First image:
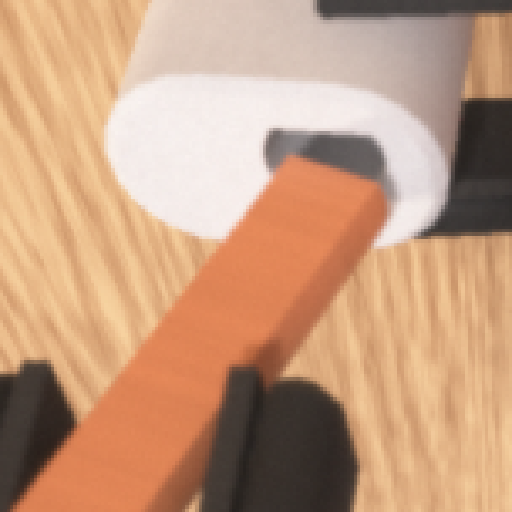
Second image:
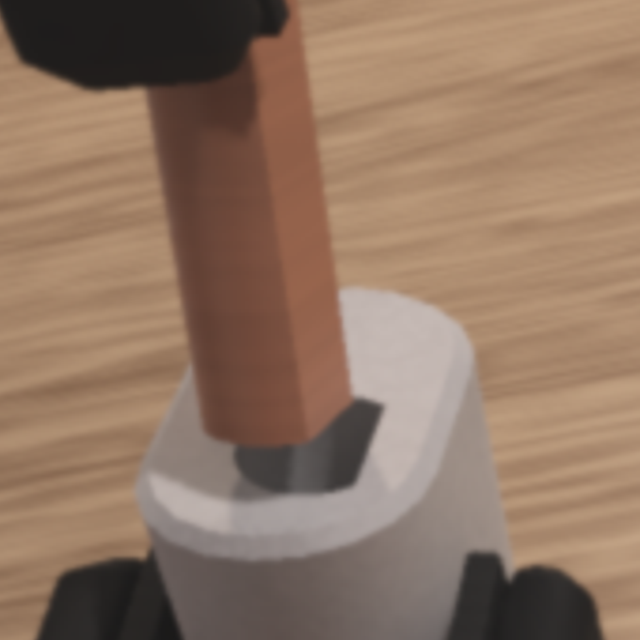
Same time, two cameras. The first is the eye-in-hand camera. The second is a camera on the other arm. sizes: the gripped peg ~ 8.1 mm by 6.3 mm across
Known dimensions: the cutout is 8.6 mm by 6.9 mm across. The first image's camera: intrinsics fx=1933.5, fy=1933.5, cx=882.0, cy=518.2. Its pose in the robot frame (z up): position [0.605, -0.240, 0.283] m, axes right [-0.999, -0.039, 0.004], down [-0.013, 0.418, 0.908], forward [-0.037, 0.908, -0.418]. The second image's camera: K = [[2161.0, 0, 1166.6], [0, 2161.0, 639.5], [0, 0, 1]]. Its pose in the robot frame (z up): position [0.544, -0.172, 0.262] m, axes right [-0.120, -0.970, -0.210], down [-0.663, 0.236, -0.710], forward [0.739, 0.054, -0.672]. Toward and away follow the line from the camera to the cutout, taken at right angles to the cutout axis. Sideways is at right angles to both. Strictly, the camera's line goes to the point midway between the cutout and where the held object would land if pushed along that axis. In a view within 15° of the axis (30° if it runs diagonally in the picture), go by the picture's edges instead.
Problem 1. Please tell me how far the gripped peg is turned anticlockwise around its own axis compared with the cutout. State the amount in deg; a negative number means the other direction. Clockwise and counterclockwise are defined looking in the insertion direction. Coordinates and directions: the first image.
-3

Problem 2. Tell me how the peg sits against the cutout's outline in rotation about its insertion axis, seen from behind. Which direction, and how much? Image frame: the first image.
Clockwise, 3 degrees

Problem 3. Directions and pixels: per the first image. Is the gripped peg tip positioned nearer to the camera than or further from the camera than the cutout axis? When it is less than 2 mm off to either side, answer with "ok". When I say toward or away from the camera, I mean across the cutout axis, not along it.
ok

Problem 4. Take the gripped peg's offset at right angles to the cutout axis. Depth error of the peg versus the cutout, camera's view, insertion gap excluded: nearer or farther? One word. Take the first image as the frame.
farther

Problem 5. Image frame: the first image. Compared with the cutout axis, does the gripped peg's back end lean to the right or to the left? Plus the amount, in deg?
left, 17 degrees

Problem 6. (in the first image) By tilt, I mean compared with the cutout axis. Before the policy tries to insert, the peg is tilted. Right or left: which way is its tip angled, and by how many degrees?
Right, 17 degrees

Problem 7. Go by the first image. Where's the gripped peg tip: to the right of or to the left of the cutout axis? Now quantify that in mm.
right, 1.2 mm
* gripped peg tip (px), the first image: (335, 193)
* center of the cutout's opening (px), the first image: (325, 160)
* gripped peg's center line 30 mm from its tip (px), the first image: (112, 497)
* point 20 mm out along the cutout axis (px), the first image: (278, 360)
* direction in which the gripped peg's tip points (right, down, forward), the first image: [0.28, -0.72, 0.63]
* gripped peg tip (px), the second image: (286, 419)
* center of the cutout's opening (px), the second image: (320, 444)
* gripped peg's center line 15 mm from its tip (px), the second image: (241, 126)
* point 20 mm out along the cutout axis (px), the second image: (232, 101)
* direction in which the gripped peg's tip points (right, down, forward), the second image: [-0.03, 0.91, 0.42]
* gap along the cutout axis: 2.3 mm
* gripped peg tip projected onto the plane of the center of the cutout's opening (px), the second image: (296, 454)
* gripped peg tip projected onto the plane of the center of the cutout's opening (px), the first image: (340, 172)

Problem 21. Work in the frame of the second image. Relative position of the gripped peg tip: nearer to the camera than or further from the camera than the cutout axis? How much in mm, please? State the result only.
nearer, 0.5 mm

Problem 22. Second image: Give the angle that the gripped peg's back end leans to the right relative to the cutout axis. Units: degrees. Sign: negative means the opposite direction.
6

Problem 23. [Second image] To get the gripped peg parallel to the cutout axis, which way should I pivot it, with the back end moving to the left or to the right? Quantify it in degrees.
left, 6 degrees

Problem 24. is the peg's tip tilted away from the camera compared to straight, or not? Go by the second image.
no

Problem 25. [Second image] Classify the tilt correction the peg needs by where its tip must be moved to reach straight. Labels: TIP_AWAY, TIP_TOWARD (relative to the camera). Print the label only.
TIP_AWAY
